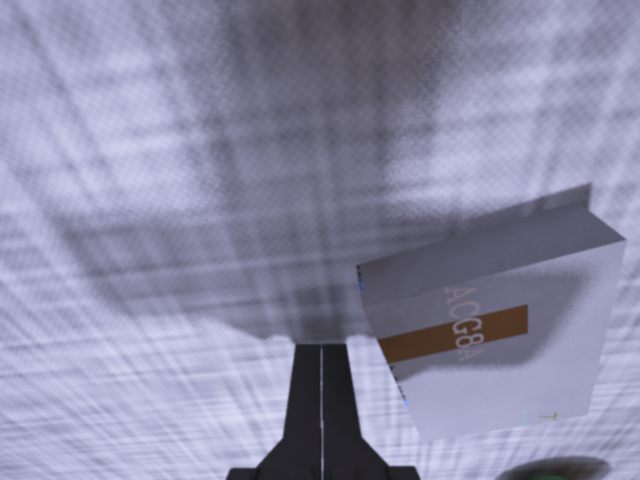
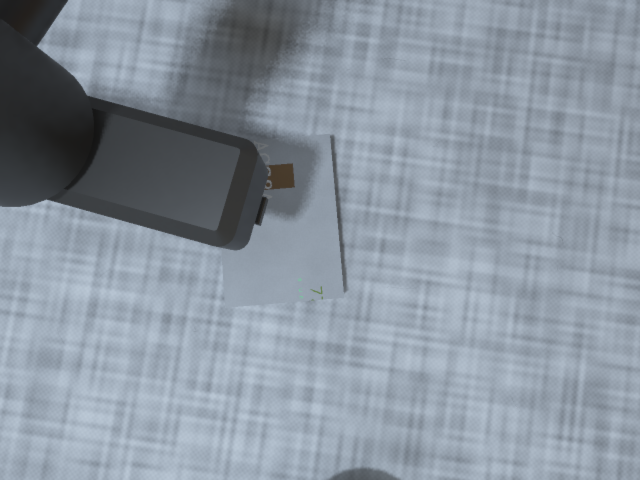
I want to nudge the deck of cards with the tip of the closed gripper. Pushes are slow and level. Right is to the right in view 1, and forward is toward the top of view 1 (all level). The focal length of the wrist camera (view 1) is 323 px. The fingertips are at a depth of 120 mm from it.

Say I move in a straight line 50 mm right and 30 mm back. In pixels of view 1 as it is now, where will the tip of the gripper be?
[436, 398]

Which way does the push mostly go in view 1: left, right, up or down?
right

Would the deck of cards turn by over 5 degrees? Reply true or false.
true

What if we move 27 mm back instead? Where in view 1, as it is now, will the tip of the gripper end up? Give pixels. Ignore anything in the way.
[321, 396]

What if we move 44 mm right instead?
[439, 357]

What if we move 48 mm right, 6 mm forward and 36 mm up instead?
[498, 462]

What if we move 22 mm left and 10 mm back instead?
[265, 374]

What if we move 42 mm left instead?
[209, 359]
